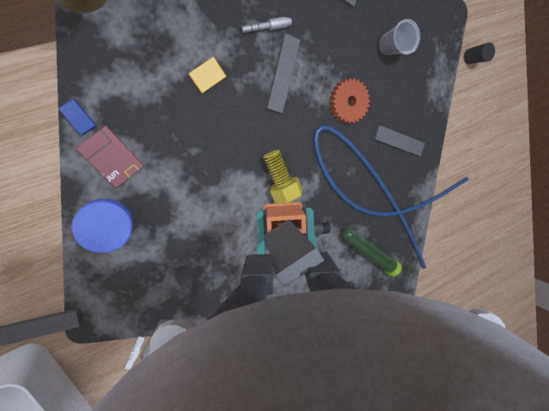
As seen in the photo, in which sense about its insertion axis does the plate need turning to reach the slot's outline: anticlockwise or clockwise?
clockwise
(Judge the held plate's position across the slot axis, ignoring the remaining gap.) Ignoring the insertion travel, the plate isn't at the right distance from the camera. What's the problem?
It's too far from the camera.
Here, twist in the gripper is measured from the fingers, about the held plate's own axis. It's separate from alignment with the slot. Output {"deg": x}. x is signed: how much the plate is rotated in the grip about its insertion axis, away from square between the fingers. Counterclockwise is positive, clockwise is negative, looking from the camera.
{"deg": 31}
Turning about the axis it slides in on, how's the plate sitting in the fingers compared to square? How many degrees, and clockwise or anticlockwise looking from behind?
31 degrees anticlockwise
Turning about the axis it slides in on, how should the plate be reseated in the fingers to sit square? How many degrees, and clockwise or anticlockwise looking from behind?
31 degrees clockwise
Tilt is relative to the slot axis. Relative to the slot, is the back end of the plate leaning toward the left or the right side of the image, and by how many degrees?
Toward the right side, 4 degrees
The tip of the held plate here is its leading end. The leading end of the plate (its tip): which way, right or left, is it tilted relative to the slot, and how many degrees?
Left, 4°
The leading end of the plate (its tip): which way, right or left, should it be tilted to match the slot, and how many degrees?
Right, 4°
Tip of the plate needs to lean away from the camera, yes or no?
No
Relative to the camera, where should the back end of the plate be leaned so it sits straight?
Away from the camera
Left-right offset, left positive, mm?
5.3 mm
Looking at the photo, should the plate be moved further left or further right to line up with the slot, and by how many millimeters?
Further right, 5.3 mm
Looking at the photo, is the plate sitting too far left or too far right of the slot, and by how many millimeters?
Too far left, 5.3 mm
